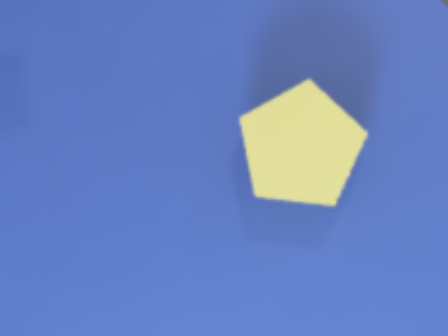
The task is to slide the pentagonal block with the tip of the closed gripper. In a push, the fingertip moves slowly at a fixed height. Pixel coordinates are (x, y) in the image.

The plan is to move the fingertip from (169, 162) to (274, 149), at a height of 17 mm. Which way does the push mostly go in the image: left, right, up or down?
right

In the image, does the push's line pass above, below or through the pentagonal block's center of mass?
Through it

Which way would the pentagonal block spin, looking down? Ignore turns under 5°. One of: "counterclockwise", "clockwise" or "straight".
straight
